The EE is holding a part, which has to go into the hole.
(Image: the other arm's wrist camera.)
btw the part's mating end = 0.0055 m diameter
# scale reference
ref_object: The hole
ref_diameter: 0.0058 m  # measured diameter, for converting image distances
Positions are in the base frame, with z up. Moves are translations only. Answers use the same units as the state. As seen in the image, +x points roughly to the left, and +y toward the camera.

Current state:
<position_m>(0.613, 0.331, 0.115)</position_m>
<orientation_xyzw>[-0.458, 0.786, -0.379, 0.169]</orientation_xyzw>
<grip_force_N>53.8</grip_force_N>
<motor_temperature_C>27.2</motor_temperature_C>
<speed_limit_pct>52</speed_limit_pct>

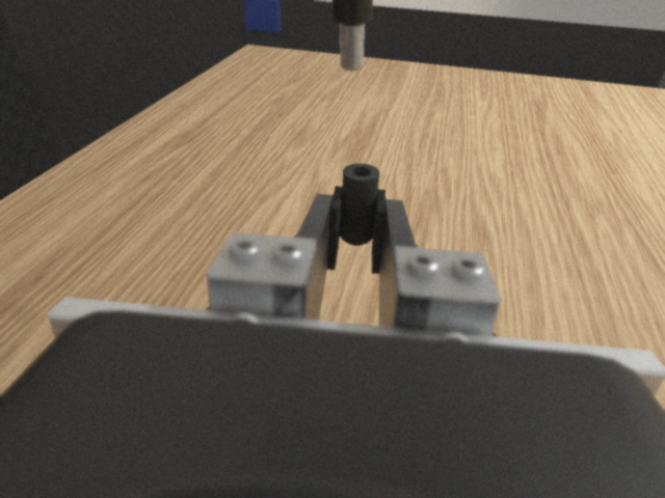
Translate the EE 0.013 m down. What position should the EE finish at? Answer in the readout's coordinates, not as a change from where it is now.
(0.613, 0.331, 0.102)
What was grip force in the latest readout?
53.8 N
